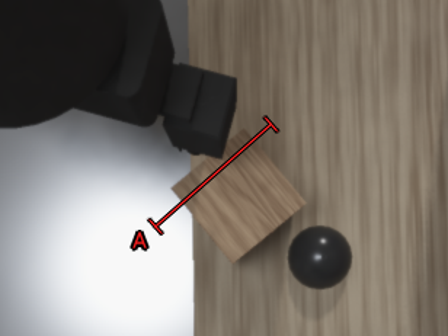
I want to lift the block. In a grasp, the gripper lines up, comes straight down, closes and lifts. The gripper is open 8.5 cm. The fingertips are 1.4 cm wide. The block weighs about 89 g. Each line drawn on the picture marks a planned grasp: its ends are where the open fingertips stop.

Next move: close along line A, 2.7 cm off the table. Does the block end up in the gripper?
Yes.
